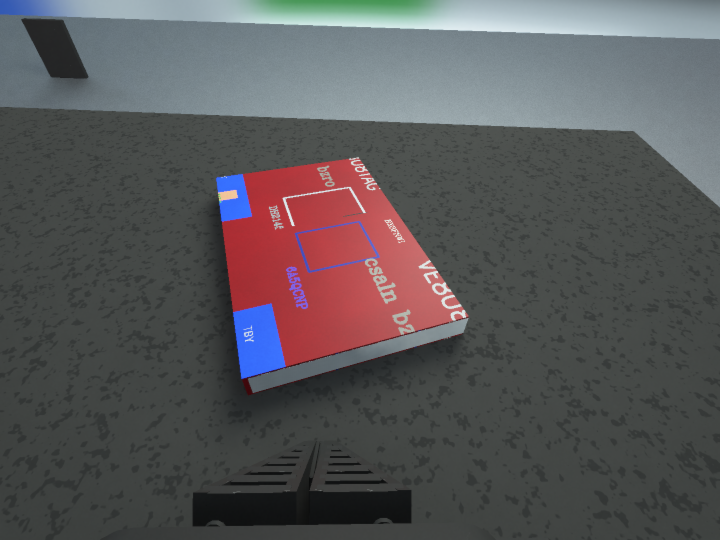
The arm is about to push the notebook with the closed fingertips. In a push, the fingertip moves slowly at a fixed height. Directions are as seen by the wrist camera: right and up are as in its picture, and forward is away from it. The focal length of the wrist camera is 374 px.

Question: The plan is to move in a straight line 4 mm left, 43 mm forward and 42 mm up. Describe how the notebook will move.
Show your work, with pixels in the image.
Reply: The push goes from [320, 455] to [321, 318].
In the image, it goes mostly up.
The center of mass is at [318, 242].
The push's line passes through the center of mass.
Pushing up, through the center of mass, slides it with almost no turn.
Answer: It slides along with almost no turn.
